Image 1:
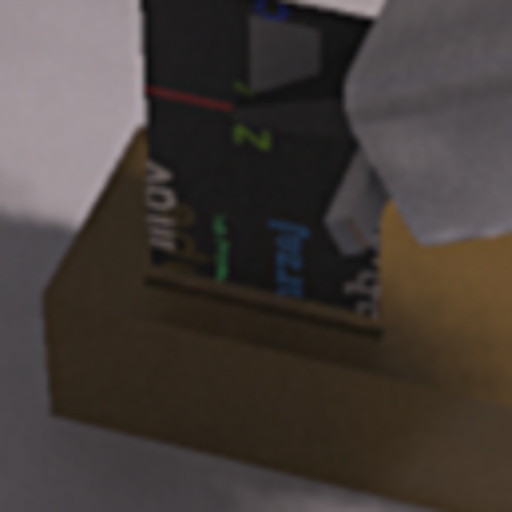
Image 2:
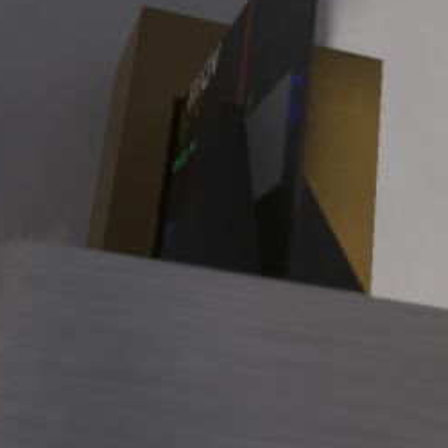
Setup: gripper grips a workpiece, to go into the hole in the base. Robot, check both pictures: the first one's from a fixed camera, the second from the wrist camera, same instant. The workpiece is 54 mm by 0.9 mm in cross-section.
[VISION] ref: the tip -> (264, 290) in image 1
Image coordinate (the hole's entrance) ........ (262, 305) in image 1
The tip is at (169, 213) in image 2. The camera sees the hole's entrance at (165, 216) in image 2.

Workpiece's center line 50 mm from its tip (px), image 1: (261, 123)
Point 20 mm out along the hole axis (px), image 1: (261, 241)
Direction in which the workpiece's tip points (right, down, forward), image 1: [-0.01, 0.81, 0.59]
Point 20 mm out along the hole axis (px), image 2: (185, 195)
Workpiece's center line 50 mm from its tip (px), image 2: (232, 149)
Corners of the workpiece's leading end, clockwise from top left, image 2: (183, 102), (187, 103), (154, 337), (149, 336)
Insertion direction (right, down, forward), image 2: [-0.27, 0.34, 0.90]
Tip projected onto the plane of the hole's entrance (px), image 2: (164, 218)
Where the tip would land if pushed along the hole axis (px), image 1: (264, 306)
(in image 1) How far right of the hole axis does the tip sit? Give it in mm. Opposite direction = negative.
0.4
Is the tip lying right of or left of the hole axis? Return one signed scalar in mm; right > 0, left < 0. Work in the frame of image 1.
0.4
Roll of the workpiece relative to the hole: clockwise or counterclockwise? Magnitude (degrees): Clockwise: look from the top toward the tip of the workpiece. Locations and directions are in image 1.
0.0°
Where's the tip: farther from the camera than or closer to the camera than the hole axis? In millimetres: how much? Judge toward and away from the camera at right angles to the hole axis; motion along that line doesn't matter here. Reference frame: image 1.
Closer, 0.2 mm
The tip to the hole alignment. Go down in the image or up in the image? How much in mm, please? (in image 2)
Up, 0.4 mm
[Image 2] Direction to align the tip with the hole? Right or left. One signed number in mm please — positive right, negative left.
0.1
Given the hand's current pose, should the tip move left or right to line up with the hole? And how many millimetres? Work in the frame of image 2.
Right, 0.1 mm
